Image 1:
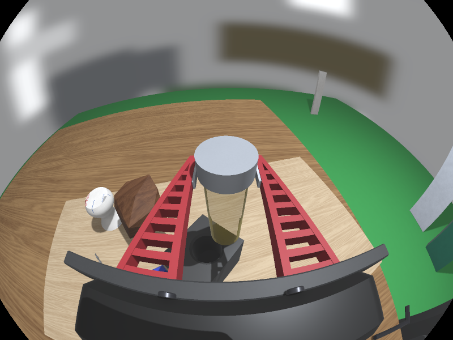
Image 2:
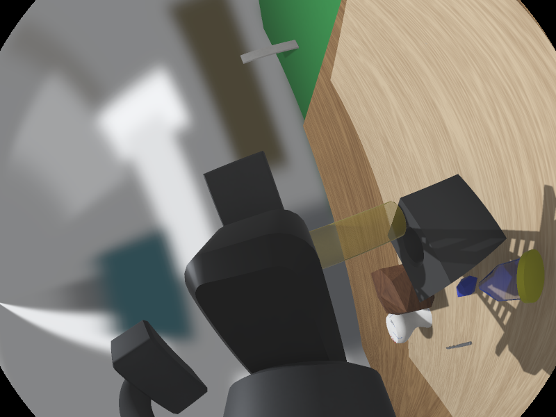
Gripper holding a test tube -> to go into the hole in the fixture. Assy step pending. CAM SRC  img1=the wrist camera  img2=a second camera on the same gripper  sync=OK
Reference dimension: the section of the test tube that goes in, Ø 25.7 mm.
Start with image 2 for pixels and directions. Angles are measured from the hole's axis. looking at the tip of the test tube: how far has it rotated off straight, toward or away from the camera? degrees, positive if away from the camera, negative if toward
+2°
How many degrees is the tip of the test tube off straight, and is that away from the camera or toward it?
2°, away from the camera
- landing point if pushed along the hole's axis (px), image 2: (397,218)
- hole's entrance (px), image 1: (206,248)
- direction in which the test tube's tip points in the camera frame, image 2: [0.95, -0.32, -0.04]
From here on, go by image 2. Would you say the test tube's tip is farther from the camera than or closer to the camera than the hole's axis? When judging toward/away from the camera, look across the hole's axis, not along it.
farther
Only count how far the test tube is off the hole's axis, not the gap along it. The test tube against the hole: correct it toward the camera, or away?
toward the camera
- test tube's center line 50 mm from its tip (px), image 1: (225,200)
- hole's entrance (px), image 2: (410,246)
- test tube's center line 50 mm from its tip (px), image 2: (331,244)
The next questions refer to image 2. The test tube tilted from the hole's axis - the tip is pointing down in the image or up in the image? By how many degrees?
up, 1°
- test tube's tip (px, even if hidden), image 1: (225,232)
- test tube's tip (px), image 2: (396,218)
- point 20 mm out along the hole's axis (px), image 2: (386,257)
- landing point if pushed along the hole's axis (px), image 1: (225,232)
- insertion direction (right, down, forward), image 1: [-0.01, 0.76, 0.65]
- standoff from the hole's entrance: 1 mm
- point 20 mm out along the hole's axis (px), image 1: (204,238)
